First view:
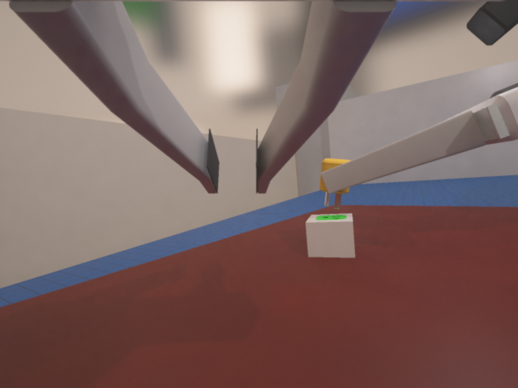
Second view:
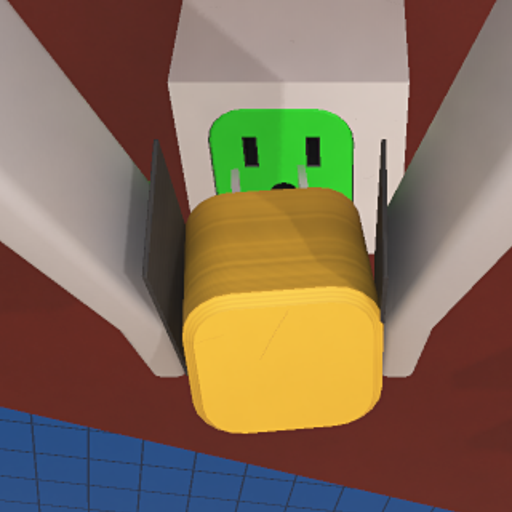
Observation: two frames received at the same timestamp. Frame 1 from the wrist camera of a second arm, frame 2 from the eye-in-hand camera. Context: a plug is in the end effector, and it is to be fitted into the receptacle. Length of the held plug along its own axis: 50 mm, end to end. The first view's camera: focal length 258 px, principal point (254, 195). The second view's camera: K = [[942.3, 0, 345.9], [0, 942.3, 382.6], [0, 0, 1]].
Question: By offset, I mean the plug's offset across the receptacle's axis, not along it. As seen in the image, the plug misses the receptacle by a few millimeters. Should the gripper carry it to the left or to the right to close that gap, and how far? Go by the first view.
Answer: To the left, 2 mm

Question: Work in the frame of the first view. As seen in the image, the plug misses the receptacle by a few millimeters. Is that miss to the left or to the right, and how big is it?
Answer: To the right, 2 mm

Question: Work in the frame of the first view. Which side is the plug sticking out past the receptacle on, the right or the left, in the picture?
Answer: right

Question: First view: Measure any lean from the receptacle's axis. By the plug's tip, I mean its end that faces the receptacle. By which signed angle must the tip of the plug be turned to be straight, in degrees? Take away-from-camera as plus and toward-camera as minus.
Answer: -7°

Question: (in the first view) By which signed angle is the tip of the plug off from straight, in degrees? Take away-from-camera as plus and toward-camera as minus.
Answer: +7°

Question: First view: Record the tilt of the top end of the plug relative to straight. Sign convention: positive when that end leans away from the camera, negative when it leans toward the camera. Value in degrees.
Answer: -7°

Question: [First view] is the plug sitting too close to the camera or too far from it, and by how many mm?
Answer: too far from the camera, 2 mm

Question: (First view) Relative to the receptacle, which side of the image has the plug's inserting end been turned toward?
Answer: Left

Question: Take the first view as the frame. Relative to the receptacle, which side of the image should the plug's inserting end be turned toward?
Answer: Right

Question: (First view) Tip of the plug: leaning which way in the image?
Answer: Left
